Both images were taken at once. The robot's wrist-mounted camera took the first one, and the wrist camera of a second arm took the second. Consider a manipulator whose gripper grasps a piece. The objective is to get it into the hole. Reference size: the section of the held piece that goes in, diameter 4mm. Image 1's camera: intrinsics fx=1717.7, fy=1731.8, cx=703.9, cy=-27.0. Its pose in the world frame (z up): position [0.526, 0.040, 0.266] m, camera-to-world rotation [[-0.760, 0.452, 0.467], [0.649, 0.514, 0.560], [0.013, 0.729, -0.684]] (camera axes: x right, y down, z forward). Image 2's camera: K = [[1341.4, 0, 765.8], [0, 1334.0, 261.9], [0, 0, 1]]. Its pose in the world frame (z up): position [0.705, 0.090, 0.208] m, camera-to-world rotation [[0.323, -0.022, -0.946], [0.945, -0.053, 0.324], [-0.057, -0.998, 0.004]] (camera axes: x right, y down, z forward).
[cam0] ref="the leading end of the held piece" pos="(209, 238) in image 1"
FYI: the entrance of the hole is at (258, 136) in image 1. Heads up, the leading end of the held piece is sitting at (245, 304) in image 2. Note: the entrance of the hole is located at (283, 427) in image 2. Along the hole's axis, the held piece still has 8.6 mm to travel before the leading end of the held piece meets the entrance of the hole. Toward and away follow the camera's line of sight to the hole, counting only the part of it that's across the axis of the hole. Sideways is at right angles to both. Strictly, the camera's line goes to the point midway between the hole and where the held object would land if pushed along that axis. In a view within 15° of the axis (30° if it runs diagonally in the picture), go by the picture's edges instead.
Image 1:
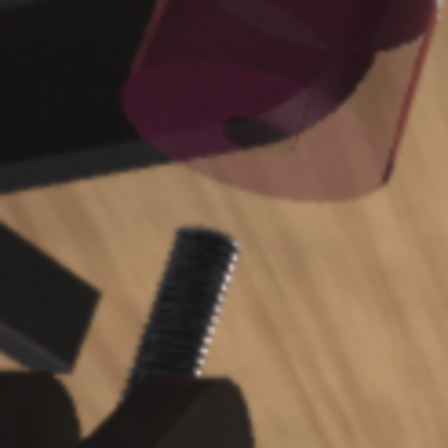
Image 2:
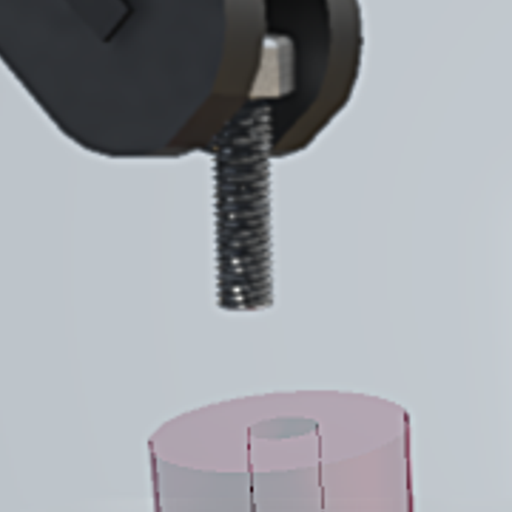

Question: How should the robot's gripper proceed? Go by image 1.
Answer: Swing the piece's rear end 3 deg toward the camera, pivoting on its leading end. Shift the piece 1 mm right and 3 mm away from the camera. Then push it straight in.
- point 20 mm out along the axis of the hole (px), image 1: (150, 443)
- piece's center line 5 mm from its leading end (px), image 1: (182, 319)
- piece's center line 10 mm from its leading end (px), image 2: (241, 165)
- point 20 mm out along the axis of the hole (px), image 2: (265, 148)
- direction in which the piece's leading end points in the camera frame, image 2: [-0.07, 0.97, 0.23]
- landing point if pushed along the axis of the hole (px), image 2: (252, 419)
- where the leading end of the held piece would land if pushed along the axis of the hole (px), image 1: (254, 112)
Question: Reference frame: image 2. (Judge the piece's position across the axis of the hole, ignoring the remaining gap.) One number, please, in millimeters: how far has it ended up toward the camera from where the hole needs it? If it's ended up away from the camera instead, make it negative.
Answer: -2 mm
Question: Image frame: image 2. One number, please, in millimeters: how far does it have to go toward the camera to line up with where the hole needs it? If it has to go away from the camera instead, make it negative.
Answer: +2 mm
